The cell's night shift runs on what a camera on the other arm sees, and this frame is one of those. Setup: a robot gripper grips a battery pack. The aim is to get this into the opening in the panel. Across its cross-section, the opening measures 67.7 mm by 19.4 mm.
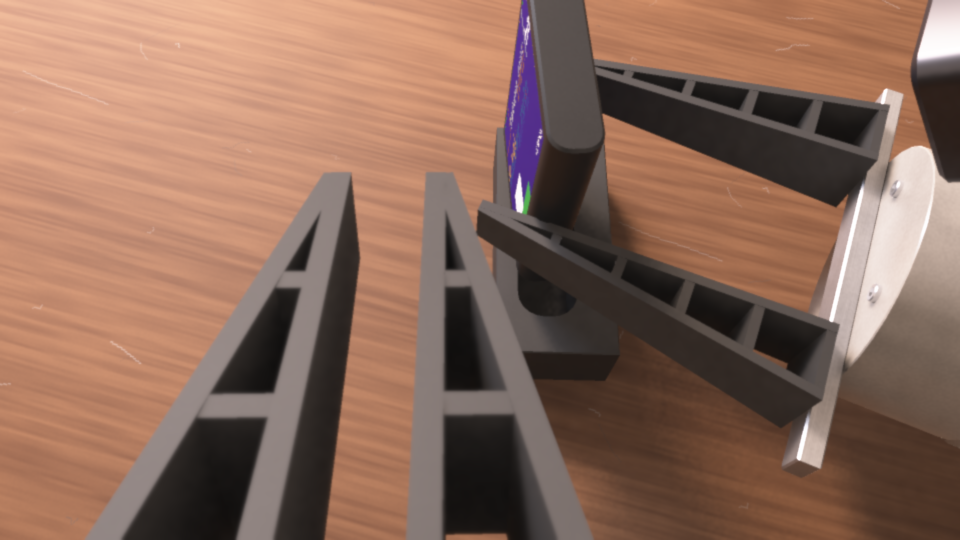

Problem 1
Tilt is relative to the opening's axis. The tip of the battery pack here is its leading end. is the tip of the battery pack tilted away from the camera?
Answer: yes
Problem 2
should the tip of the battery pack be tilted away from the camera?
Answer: no
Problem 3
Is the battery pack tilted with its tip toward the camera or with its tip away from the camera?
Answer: It's tilted 2.4° with its tip away from the camera.
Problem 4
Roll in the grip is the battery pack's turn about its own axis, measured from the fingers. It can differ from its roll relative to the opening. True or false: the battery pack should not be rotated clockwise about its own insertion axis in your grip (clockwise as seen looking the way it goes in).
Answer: False
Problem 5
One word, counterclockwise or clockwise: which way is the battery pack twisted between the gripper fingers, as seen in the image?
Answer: counterclockwise
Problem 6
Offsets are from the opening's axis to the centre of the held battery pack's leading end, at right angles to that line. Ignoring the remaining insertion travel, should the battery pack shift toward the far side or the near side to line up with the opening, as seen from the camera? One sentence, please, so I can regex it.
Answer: It should shift toward the near side.
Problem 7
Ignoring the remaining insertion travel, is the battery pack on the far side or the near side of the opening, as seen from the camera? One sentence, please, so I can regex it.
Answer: It is on the far side.
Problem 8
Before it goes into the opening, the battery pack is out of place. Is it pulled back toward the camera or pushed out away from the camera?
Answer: Pushed out
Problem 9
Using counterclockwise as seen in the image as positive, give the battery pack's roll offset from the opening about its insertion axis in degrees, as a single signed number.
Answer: 4.7
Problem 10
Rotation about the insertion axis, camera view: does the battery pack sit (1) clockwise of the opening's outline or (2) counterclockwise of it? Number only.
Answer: 2
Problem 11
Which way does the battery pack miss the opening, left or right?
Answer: left
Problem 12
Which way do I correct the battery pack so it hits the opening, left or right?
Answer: right
